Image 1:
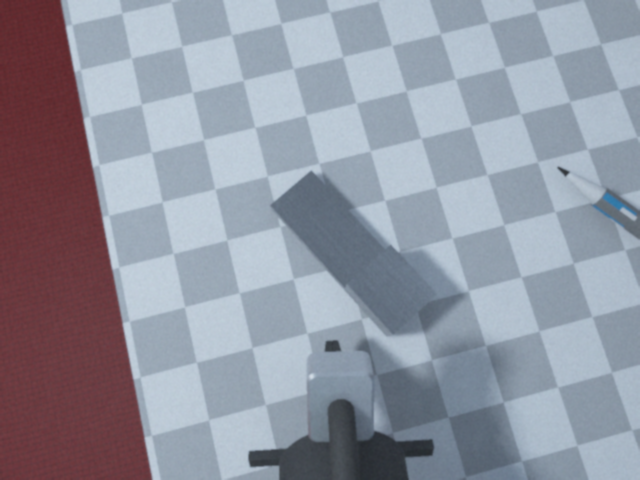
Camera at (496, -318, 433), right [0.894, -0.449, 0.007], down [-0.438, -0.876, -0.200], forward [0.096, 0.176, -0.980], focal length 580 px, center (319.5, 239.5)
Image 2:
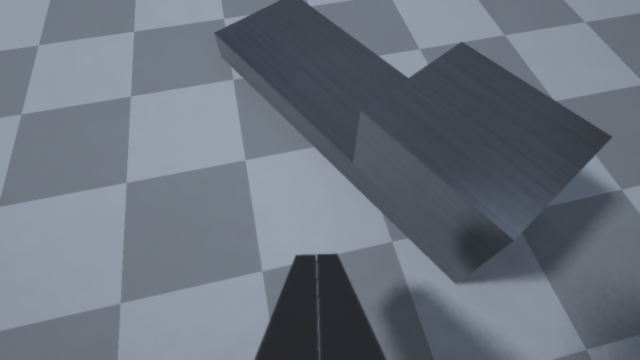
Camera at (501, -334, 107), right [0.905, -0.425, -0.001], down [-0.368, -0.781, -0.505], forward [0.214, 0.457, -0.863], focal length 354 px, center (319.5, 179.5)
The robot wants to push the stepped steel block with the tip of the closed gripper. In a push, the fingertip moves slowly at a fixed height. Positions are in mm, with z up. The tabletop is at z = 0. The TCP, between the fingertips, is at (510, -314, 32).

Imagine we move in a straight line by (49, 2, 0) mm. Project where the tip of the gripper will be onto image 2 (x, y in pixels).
(493, 178)

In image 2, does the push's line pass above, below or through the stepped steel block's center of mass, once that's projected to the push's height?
Below it

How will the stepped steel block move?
It slides, and turns counterclockwise by about 15° (seen from above).

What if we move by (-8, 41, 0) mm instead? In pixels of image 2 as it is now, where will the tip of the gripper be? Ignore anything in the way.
(225, 141)

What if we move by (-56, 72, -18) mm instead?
(61, 158)

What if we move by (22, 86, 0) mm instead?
(267, 15)

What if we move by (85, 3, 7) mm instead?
(617, 110)

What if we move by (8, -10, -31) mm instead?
(356, 321)

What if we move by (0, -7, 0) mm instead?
(332, 301)

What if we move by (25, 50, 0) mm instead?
(323, 82)
